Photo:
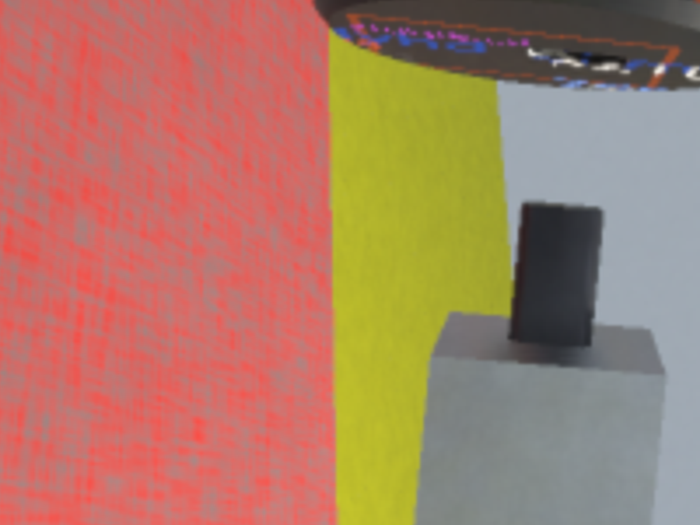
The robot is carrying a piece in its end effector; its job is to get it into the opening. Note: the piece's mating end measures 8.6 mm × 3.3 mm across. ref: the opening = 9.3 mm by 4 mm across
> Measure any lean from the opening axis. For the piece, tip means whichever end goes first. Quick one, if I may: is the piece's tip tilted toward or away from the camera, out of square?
Toward

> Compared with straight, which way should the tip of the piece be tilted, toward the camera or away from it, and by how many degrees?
Away from the camera, 10.3°

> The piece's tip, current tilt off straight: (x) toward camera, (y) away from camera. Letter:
x

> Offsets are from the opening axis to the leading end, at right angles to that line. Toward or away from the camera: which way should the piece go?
Toward the camera

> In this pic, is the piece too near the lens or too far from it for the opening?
Too far
